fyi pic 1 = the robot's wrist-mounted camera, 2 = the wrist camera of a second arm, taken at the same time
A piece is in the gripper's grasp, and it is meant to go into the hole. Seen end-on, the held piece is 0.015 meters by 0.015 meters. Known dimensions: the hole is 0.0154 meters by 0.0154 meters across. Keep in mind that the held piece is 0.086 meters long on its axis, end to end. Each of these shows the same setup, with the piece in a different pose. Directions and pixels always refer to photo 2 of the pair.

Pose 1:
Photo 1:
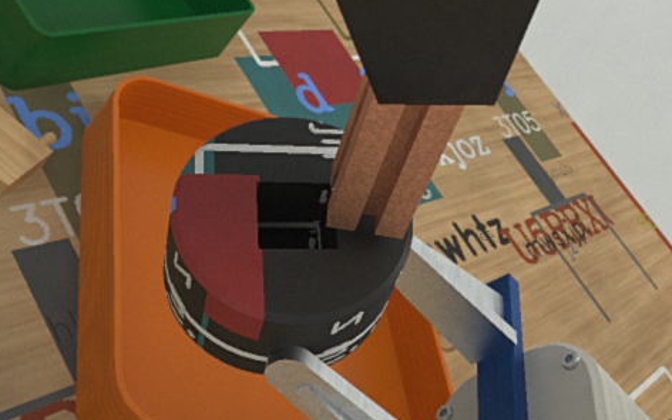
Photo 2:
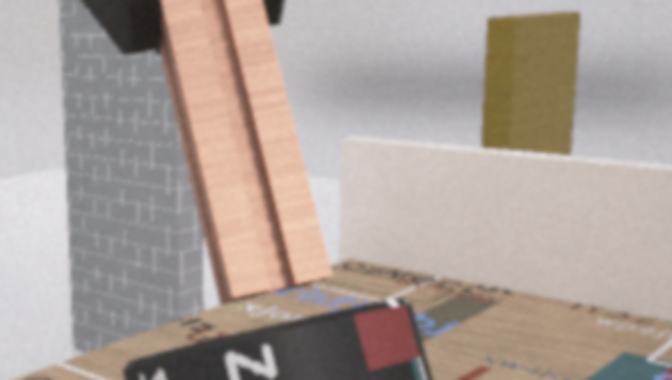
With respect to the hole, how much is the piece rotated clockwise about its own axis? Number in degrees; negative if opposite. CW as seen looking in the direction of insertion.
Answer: 10
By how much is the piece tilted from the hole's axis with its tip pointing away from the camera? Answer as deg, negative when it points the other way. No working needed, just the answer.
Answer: 1
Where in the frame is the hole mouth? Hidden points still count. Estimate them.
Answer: [254, 332]

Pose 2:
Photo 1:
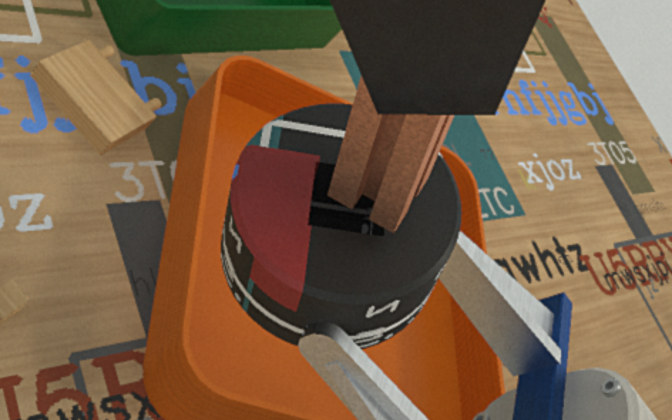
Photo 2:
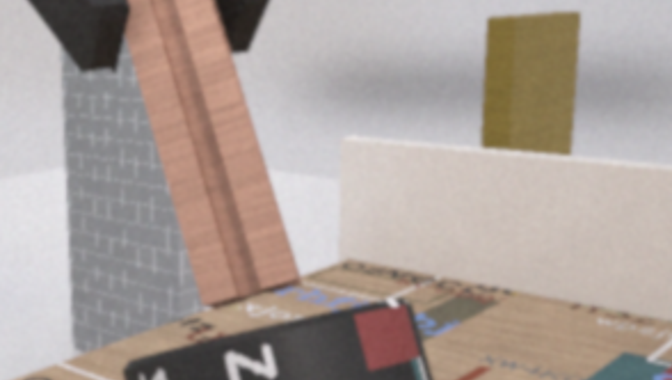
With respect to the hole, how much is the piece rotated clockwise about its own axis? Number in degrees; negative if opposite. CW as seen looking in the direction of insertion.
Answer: 25
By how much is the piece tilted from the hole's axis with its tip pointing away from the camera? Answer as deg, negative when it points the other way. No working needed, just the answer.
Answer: -1
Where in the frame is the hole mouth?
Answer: [254, 332]

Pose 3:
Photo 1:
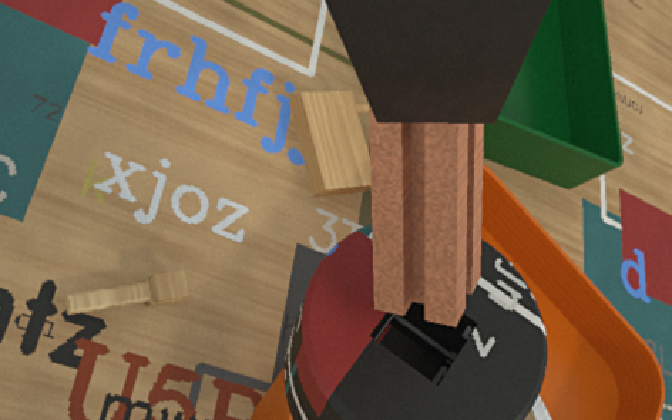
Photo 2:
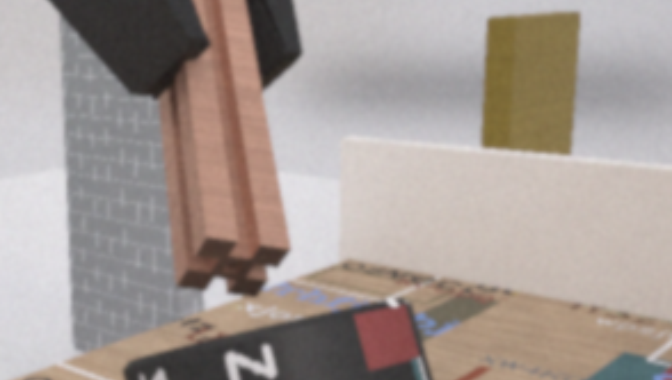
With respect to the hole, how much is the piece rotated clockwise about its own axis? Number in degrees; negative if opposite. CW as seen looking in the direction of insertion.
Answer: -9
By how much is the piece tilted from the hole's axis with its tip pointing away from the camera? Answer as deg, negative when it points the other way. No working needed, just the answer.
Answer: -29
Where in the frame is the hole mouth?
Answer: [254, 332]

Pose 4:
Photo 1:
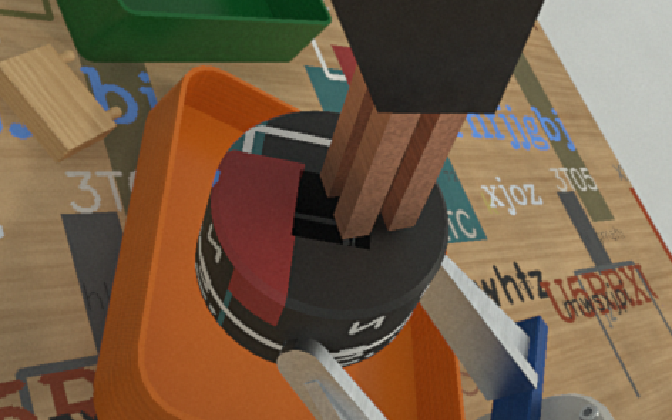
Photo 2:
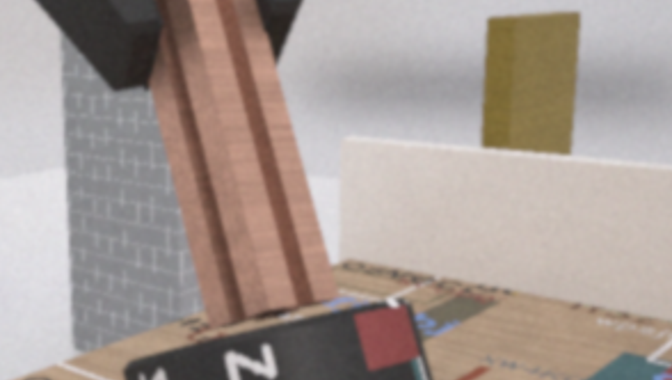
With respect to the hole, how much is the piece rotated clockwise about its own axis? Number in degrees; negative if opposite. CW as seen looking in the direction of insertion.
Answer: -22
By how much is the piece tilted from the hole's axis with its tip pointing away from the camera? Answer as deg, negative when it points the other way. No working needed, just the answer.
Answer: -2
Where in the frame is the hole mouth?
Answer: [254, 332]

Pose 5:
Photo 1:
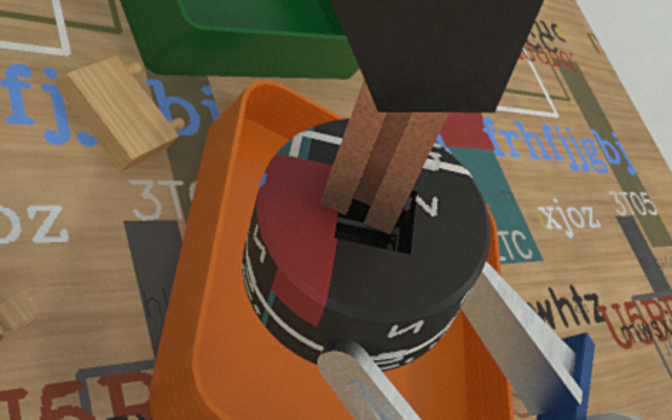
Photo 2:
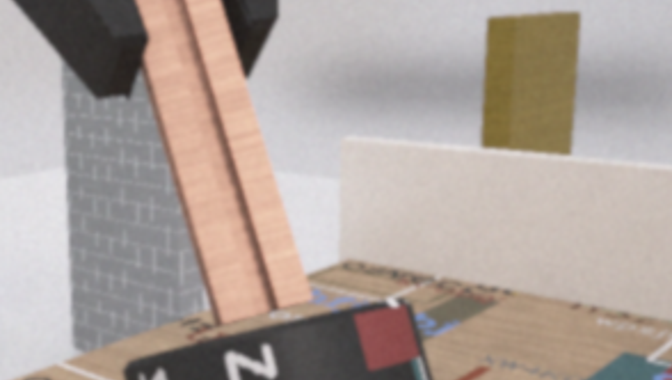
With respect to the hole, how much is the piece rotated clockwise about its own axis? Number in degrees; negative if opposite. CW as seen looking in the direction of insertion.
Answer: 12
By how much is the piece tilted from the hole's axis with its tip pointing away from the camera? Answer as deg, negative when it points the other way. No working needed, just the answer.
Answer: 1
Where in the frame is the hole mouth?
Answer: [254, 332]
